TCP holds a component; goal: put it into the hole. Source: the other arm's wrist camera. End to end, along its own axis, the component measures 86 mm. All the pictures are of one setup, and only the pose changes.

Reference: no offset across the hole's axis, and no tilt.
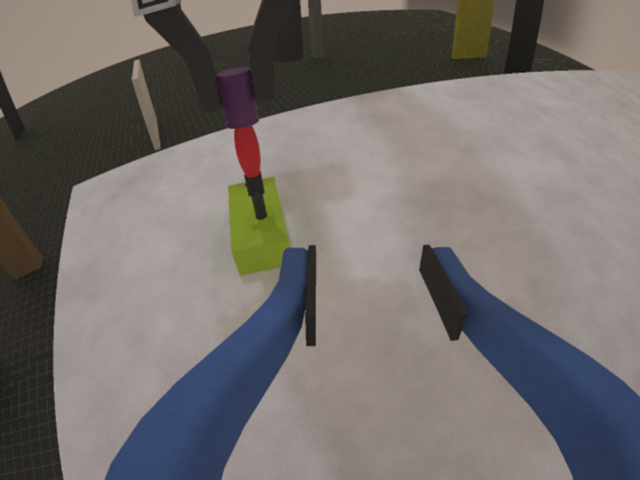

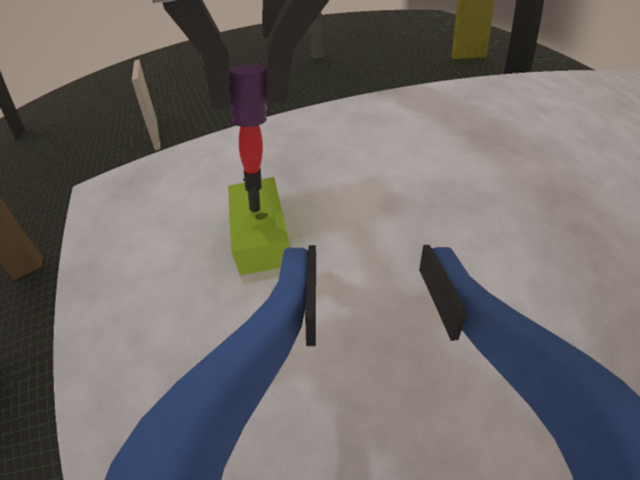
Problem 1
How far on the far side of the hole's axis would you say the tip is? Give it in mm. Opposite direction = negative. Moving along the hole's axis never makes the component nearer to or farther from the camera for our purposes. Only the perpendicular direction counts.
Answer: 4.3

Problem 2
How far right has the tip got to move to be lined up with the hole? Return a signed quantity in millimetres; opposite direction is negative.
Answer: 2.8

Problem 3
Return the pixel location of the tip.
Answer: (254, 208)

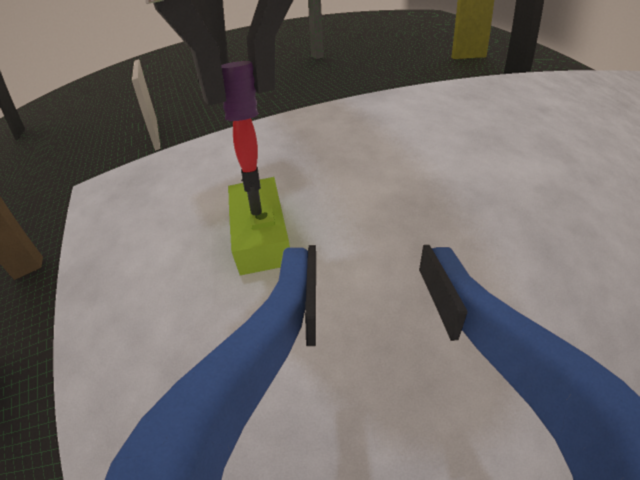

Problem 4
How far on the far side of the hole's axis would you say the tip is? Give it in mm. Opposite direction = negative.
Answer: 1.4

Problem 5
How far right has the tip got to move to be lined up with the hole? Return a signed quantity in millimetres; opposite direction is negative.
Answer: 2.4

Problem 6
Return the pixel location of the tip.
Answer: (256, 212)

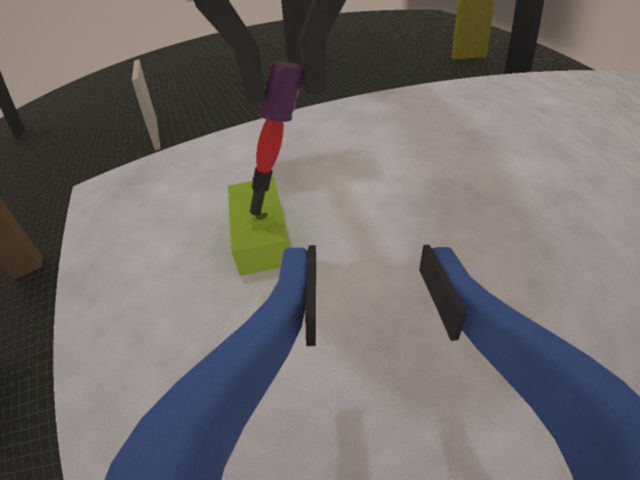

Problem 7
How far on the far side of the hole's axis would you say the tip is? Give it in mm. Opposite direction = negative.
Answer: -0.3

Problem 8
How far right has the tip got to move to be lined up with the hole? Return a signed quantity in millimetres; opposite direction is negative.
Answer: 3.0

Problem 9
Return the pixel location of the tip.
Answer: (255, 212)
